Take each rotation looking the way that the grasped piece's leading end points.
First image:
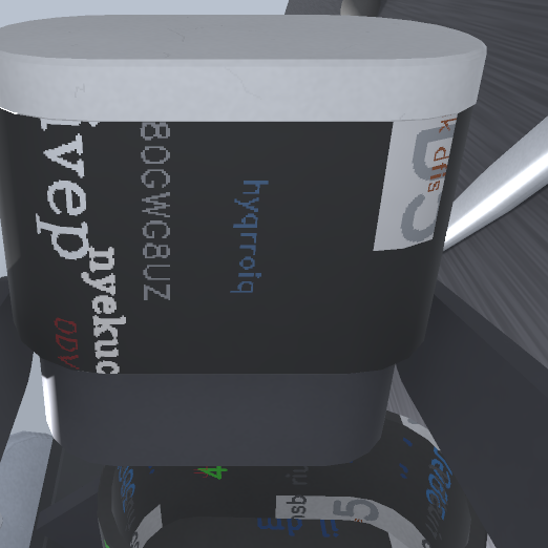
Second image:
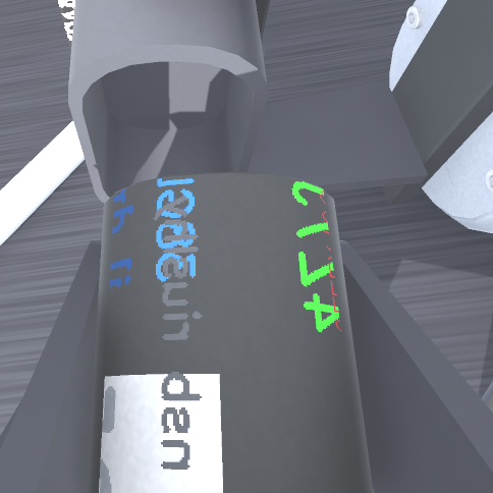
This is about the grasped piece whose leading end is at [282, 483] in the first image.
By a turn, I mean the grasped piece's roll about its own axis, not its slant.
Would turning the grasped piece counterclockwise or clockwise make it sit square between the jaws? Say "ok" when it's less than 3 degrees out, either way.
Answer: clockwise
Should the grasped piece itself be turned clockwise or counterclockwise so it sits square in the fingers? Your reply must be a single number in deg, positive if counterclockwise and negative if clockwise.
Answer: -4
